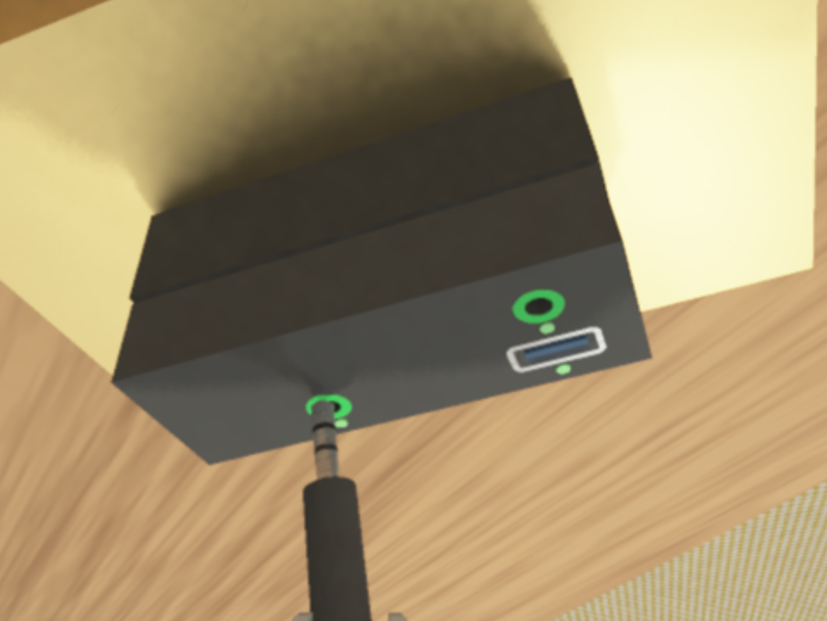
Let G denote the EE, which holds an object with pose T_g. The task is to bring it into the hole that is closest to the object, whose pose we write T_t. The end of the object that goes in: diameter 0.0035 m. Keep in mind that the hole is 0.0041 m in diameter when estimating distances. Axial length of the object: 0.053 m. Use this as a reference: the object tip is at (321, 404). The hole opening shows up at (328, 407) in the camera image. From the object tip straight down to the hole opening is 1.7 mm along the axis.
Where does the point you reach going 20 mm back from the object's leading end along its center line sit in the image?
(333, 530)
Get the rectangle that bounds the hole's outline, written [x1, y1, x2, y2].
[315, 399, 341, 413]
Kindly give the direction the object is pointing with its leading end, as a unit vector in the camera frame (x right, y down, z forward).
[-0.16, -0.73, 0.67]
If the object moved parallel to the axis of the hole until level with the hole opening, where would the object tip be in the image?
(322, 394)
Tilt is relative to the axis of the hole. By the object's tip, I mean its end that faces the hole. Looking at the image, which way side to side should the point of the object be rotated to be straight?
Right
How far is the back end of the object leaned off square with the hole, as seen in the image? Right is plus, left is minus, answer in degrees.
6°
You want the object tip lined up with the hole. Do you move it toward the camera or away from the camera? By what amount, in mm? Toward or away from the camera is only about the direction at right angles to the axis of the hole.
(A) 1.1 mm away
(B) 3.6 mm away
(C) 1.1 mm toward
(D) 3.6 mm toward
B
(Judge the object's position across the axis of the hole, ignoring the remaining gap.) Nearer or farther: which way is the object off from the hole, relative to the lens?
Nearer
